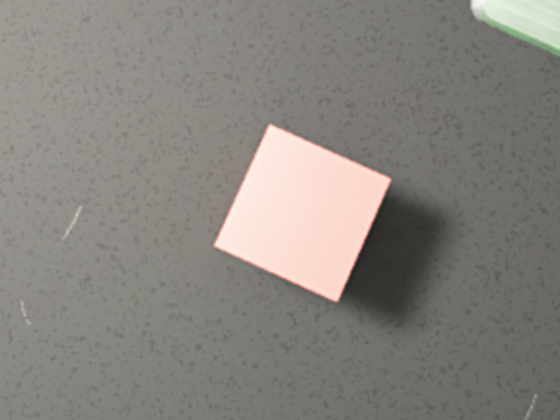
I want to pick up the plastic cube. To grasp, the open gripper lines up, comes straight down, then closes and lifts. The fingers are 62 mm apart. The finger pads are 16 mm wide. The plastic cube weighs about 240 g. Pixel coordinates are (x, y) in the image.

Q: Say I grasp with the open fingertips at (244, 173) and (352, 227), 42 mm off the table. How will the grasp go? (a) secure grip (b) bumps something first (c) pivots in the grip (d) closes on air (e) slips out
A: b
